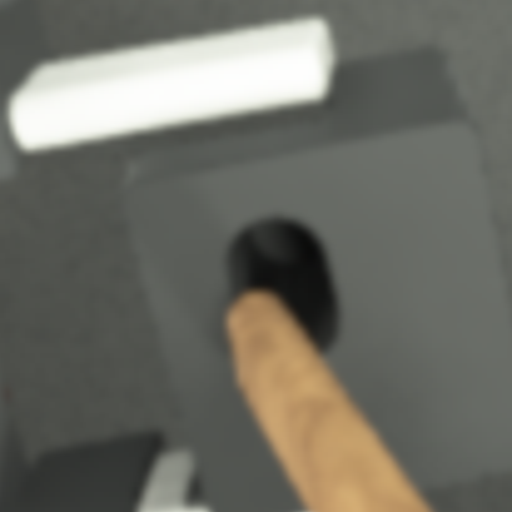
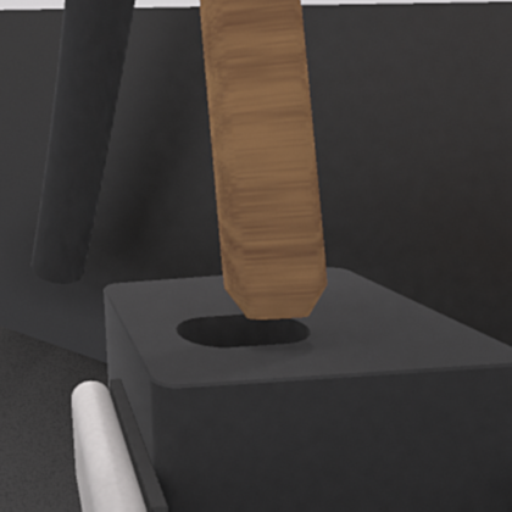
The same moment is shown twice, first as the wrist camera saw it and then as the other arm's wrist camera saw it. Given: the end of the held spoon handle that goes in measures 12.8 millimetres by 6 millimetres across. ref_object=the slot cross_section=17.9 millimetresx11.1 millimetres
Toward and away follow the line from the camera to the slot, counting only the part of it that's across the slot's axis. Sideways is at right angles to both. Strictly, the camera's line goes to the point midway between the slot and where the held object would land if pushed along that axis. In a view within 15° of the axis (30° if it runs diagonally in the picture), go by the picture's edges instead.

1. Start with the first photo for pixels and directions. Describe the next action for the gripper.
Tilt the held spoon handle's back end 13° to the left and 3° further from the camera, pivoting on its leading end. Turn it 4° anticlockwise, as seen from its back end. Shift the held spoon handle 2.7 mm to the right and 4.2 mm nearer to the camera. Then slide it straight in.

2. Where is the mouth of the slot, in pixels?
(284, 292)

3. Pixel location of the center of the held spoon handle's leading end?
(255, 336)

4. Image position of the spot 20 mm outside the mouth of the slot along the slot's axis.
(280, 361)

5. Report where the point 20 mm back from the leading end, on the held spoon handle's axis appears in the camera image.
(296, 401)

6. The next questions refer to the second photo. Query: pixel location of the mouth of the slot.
(241, 329)

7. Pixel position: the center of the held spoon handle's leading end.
(277, 316)

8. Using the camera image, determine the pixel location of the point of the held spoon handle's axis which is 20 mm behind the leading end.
(264, 168)

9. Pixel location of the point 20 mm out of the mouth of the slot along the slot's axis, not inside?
(241, 190)

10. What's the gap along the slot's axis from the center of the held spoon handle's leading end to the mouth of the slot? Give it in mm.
3.2 mm

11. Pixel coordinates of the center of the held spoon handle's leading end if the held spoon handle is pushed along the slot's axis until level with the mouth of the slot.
(277, 338)

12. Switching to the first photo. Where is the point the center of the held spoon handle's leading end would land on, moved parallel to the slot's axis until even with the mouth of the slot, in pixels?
(256, 326)

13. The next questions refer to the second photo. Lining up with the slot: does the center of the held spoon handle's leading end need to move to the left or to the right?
left

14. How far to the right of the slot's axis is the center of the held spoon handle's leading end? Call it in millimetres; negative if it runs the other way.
4.5

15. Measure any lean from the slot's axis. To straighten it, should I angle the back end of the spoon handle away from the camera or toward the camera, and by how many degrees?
Toward the camera, 12 degrees

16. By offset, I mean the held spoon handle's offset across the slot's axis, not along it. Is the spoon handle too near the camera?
Yes
